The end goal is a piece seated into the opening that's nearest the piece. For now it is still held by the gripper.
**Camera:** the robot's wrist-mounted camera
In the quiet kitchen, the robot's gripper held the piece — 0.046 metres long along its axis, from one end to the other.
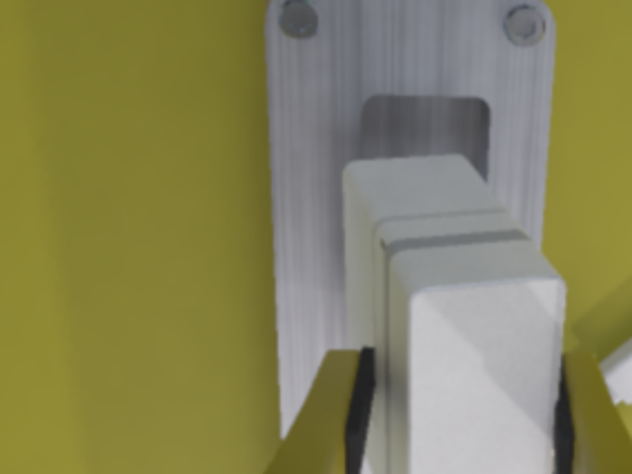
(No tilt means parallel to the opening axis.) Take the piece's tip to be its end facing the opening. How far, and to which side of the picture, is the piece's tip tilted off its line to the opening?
9° to the left

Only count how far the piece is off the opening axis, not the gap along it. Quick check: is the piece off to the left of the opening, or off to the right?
It's off to the left.

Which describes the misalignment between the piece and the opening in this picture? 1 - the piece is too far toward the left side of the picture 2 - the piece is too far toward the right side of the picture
1

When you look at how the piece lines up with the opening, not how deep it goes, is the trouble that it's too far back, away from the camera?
Yes

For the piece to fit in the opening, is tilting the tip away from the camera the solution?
Yes

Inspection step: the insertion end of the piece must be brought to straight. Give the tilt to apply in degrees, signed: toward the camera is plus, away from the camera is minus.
-4°
